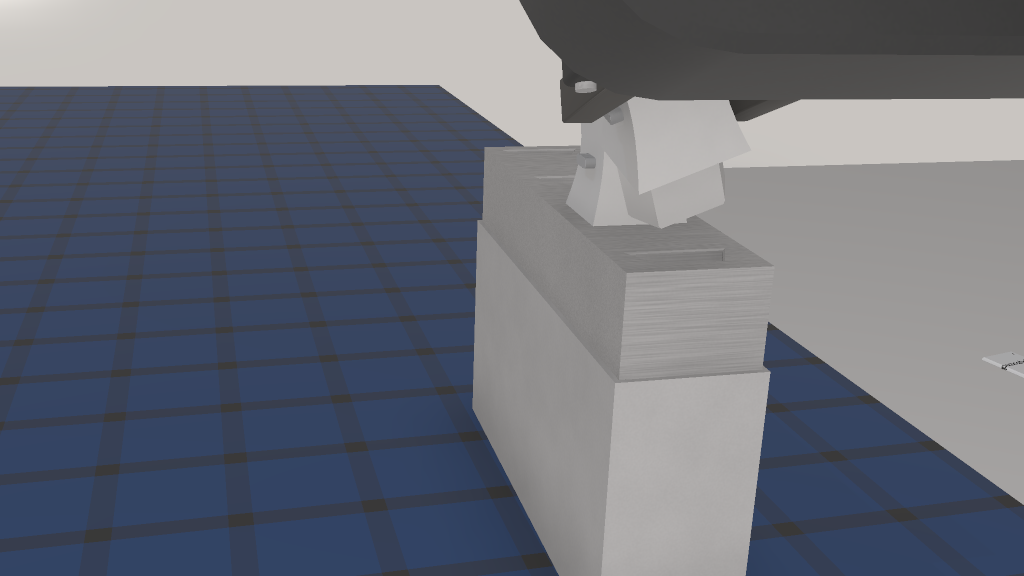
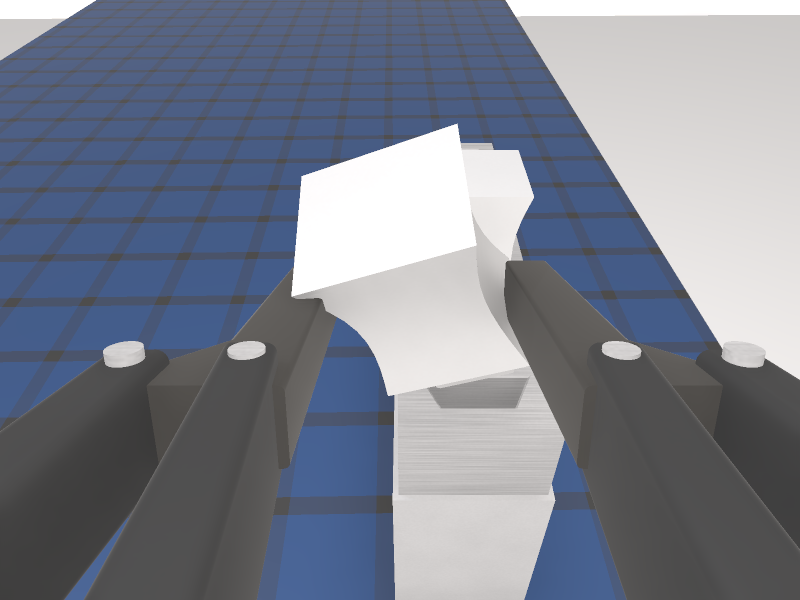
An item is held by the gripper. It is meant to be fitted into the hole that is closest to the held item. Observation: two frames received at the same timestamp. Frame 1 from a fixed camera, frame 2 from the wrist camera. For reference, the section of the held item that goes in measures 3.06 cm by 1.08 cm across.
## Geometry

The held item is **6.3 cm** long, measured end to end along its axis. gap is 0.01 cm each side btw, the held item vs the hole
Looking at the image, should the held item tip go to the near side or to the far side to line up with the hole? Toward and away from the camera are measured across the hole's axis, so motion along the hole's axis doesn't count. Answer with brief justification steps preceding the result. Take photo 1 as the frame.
Photo 1: bottom at [684, 207], hole at [682, 256]
Photo 2: bottom at [473, 363], hole at [476, 391]
Let g be the gap along the axis, d the offset away from photo 1's camera, and s the offset to the right in photo 1
s ≈ -0.6 mm
In photo 1 it looks 13.9 mm out along the axis: 0.96 g + 0.28 d = 13.9
In photo 2 it looks 7.2 mm out along the axis: 0.65 g + 0.74 d - 0.18 s = 7.2
Solving: g = 15.7 mm, d = -4.2 mm
Answer: Far side
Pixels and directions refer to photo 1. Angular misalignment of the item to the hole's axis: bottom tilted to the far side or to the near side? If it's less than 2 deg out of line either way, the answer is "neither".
Far side
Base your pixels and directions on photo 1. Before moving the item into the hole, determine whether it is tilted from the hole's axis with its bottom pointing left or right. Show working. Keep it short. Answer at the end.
Bottom at [684, 207]
30 mm back along its center line: [667, 118]
If it were straight, that would be at [694, 102]
The difference has a component of 25.0 px left
At about 3.7 px/mm, that's 25.0 / 3.7 = 6.8 mm
Its back end leans asin(6.8 / 30) = 13° that way, so its bottom points right
Answer: Right
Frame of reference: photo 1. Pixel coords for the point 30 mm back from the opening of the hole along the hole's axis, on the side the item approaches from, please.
[691, 155]
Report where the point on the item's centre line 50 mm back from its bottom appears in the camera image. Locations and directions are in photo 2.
[404, 250]
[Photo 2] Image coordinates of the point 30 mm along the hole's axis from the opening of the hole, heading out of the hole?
[486, 312]
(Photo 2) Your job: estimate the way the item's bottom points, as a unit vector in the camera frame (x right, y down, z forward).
[0.36, 0.53, 0.77]
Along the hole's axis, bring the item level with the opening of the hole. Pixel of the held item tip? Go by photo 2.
[469, 401]
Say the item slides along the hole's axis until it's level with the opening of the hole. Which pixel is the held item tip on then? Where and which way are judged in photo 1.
[680, 260]
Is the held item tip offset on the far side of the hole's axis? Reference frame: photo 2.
No
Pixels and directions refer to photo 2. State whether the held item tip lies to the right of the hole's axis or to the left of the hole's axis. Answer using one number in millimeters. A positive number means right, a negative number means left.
-1.7
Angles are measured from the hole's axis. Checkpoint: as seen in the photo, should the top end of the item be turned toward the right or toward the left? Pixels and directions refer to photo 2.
right
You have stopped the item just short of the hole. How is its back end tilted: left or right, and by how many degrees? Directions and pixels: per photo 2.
Left, 18°
